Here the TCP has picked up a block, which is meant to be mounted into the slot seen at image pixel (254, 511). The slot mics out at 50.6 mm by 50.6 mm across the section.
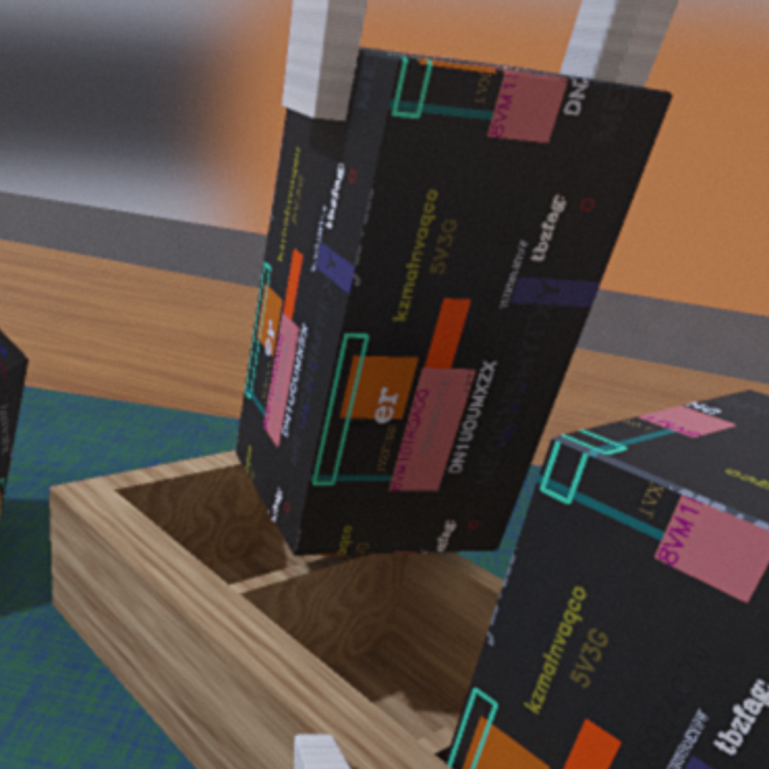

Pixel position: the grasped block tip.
(357, 500)
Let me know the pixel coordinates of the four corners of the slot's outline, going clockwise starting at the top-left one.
(113, 489), (272, 456), (401, 535), (228, 585)
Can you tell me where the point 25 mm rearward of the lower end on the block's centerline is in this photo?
(383, 398)
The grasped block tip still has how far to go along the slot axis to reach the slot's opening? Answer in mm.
7.4 mm
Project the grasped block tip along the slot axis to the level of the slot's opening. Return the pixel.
(351, 528)
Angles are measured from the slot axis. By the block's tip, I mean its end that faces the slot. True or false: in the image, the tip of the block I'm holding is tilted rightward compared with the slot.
False
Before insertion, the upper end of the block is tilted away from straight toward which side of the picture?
Right
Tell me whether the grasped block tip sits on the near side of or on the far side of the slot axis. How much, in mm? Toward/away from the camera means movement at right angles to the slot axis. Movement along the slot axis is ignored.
1.3 mm to the near side
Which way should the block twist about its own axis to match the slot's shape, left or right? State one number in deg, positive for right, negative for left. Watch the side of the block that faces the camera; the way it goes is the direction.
20
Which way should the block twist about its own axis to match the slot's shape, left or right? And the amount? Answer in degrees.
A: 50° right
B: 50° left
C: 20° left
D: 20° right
D
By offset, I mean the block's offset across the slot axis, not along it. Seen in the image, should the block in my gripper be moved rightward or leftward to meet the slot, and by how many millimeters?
Leftward, 23.9 mm
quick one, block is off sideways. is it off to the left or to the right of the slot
to the right
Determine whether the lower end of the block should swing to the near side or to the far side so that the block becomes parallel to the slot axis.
near side
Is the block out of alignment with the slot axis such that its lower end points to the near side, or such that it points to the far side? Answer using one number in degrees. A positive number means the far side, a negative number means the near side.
2
